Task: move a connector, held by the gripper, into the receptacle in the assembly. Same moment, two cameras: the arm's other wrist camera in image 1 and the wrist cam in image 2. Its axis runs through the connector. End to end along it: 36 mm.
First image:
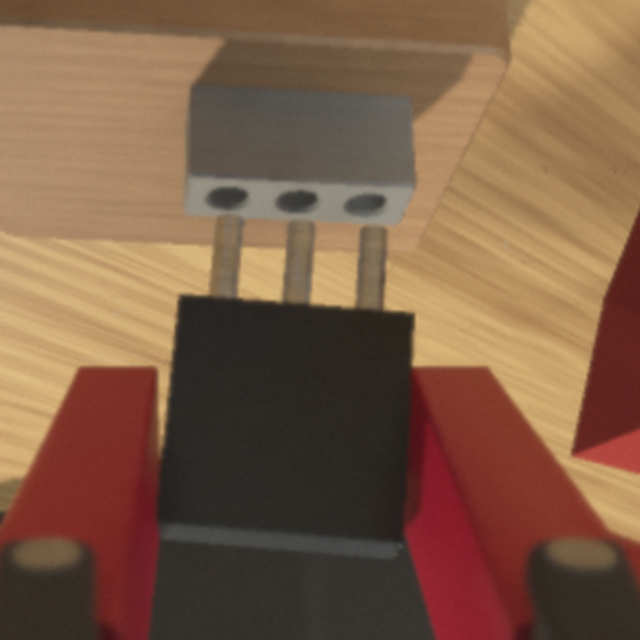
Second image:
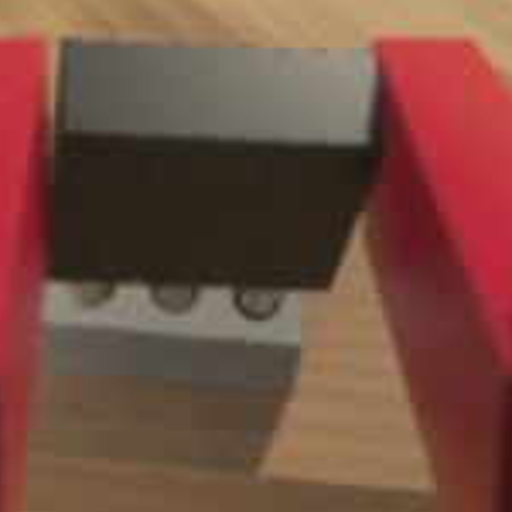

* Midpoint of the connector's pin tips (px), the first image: (301, 225)
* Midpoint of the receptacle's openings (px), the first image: (298, 202)
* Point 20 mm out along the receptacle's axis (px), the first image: (302, 363)
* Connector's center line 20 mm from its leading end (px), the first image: (288, 396)
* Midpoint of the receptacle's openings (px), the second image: (174, 290)
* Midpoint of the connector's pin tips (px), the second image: (173, 297)
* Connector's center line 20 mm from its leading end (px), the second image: (198, 192)
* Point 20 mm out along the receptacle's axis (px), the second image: (178, 200)
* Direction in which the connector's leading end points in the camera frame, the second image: [-0.09, 0.57, 0.82]
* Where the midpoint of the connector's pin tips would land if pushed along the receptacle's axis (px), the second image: (172, 315)
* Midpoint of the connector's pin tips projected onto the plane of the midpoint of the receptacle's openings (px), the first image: (301, 190)
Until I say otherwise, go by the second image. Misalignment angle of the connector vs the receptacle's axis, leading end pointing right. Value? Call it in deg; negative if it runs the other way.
-4.8
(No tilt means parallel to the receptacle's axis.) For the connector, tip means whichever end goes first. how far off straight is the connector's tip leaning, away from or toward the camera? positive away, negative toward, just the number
-3.9°
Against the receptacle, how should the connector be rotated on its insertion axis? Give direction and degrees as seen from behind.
Clockwise 5.7°
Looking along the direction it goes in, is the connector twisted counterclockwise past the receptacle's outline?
Yes.
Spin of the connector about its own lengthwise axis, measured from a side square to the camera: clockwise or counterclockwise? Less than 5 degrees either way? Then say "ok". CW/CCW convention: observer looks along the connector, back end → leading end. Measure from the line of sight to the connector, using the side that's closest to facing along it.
Counterclockwise
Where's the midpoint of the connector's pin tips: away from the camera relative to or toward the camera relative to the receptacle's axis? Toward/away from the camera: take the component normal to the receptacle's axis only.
Toward
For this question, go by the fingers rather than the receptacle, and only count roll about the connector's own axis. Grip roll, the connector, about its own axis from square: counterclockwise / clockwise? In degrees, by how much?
0.2 degrees counterclockwise
